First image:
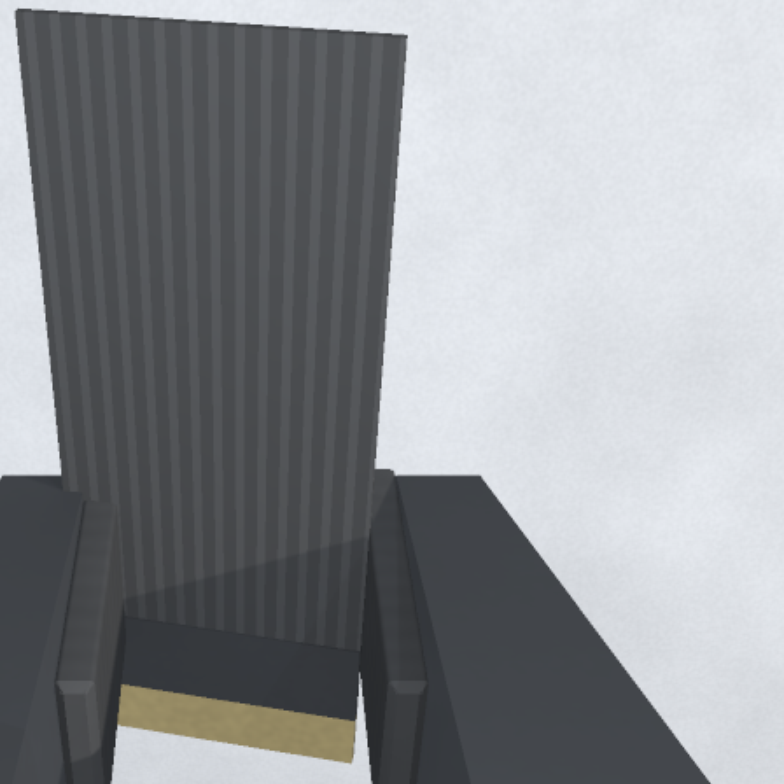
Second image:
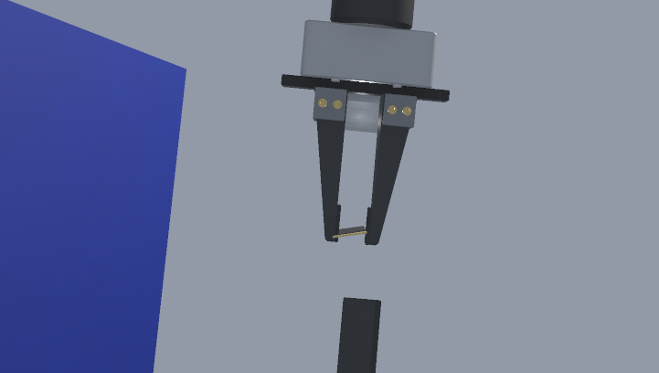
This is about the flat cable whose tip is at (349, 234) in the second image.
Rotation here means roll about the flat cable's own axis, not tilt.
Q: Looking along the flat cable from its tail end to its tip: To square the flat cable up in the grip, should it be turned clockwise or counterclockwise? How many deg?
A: counterclockwise, 13°

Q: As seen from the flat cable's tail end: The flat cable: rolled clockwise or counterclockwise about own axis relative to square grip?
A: clockwise
